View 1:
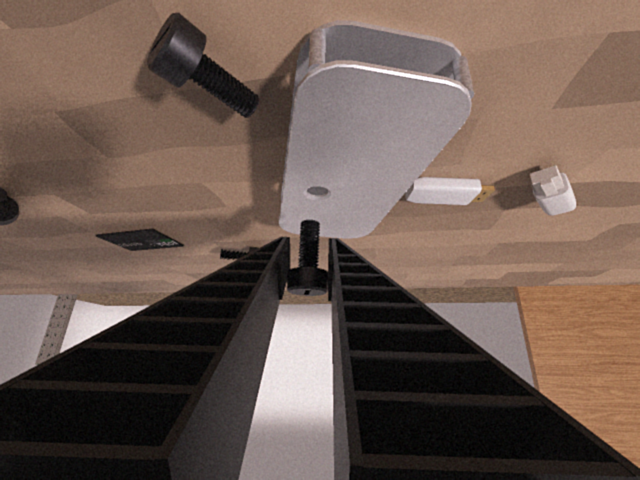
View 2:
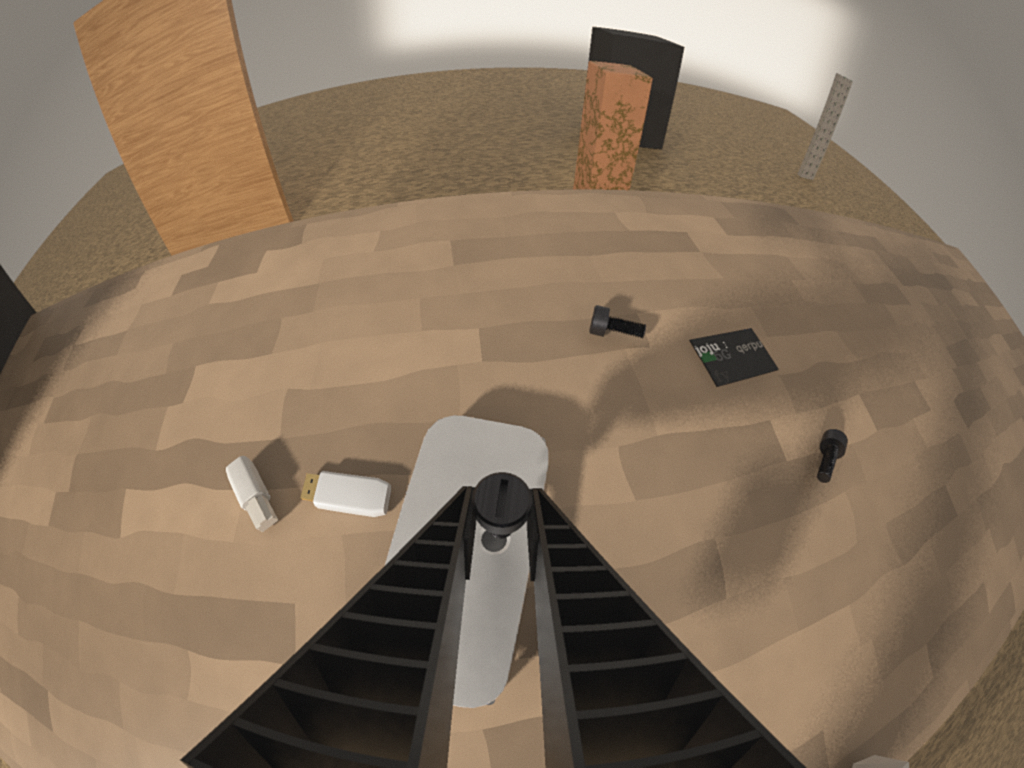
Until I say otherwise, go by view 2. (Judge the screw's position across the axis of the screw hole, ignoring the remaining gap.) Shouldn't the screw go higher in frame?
No
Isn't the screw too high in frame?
Yes
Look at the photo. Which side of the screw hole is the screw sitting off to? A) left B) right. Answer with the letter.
B
